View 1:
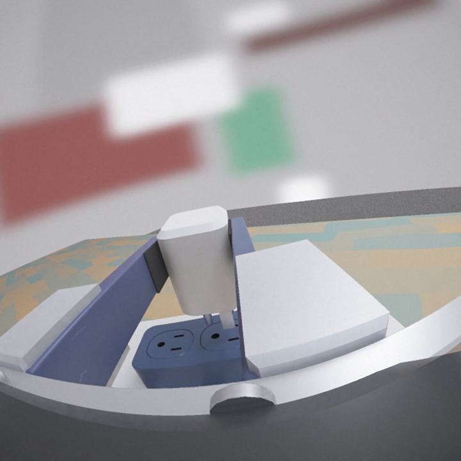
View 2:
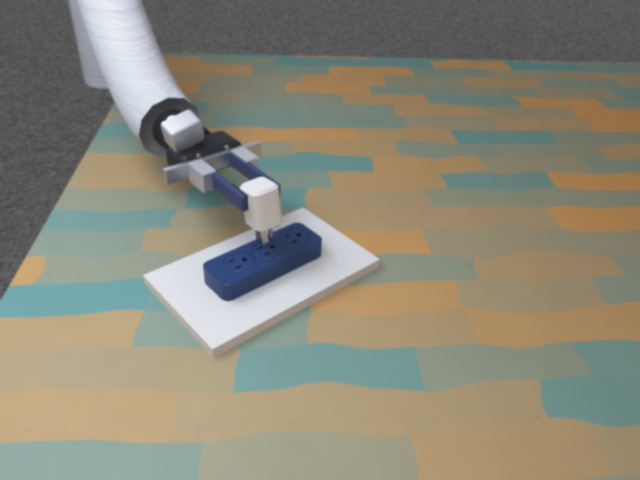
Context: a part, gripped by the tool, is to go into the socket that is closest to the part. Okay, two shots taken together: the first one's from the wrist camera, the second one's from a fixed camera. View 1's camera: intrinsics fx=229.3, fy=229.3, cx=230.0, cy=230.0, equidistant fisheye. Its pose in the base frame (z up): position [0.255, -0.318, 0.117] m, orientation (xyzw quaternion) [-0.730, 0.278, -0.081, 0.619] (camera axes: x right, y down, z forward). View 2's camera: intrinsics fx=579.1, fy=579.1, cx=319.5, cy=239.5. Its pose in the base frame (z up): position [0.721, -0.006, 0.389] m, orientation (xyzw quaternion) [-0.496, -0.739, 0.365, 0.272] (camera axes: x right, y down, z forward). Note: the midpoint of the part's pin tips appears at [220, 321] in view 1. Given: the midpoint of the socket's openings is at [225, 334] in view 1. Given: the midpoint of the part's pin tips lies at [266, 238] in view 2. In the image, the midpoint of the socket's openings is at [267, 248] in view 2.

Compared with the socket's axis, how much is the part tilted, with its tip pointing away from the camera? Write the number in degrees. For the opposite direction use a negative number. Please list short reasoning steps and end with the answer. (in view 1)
Tip at [220, 321]
50 mm back along its center line: [198, 240]
If it were straight, that would be at [195, 237]
The difference has a component of 2.9 px towards the camera
At about 0.47 px/mm, that's 2.9 / 0.47 = 6.2 mm
Its top leans asin(6.2 / 50) = 7° that way, so its tip points away from the camera
Final answer: 7
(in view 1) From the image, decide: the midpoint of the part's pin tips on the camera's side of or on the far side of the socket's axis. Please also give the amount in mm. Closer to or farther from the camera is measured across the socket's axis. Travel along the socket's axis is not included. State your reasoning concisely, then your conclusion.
View 1: tip at [220, 321], socket at [225, 334]
View 2: tip at [266, 238], socket at [267, 248]
Let g be the gap along the axis, d the offset away from view 1's camera, and s the offset to the right in view 1
s ≈ -0.5 mm
In view 1 it looks 7.6 mm out along the axis: 0.79 g + 0.61 d = 7.6
In view 2 it looks 10.5 mm out along the axis: 0.8 g - 0.42 d - 0.42 s = 10.5
Solving: g = 11.6 mm, d = -2.5 mm
Final answer: camera's side, 2.5 mm
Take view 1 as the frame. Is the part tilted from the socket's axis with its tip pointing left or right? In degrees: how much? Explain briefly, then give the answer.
Tip at [220, 321]
50 mm back along its center line: [198, 240]
If it were straight, that would be at [195, 237]
The difference has a component of 2.0 px right
At about 2.13 px/mm, that's 2.0 / 2.13 = 0.9 mm
Its top leans asin(0.9 / 50) = 1° that way, so its tip points left
Final answer: left, 1°
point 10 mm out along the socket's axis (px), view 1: [220, 321]
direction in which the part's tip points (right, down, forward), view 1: [0.18, 0.92, 0.34]
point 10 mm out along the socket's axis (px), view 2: [267, 241]
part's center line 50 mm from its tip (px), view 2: [260, 194]
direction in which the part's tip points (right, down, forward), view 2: [0.07, 0.85, 0.53]
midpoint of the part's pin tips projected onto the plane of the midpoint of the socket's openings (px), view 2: [266, 247]
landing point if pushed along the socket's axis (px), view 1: [225, 336]
